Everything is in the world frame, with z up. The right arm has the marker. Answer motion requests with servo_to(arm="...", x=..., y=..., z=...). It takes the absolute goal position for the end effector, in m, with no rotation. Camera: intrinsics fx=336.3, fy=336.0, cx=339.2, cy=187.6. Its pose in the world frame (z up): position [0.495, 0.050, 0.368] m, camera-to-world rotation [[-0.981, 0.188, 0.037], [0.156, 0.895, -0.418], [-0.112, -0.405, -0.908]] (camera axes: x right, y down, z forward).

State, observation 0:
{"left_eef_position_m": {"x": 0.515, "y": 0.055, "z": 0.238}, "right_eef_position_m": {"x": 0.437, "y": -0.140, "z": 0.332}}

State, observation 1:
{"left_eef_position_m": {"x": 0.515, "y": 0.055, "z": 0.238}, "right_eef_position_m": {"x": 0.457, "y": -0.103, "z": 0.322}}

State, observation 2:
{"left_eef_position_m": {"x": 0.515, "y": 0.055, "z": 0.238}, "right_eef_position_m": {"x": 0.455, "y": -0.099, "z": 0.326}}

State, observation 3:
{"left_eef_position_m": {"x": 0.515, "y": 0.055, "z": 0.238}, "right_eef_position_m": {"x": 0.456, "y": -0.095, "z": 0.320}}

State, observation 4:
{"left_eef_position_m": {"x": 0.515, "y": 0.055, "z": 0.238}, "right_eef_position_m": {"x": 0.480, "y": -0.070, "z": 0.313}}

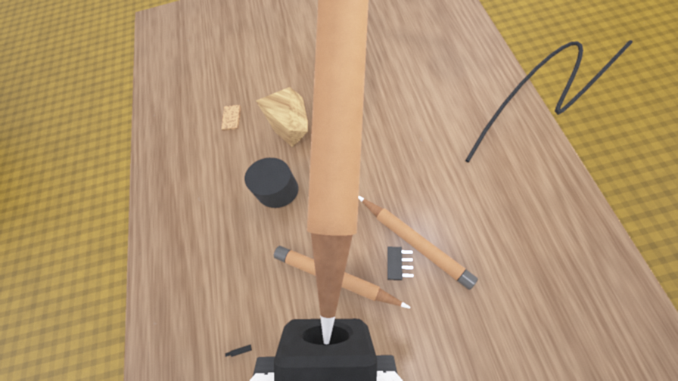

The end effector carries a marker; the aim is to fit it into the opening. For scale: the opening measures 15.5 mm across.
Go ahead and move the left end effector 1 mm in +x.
servo_to(arm="left", x=0.516, y=0.055, z=0.238)
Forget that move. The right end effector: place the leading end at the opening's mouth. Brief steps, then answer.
Now at {"x": 0.480, "y": -0.070, "z": 0.313}
Move by {"x": 0.001, "y": -0.003, "z": -0.008}
x: 0.480 + 0.001 = 0.481
y: -0.070 - 0.003 = -0.073
z: 0.313 - 0.008 = 0.305
=> servo_to(arm="right", x=0.481, y=-0.073, z=0.305)
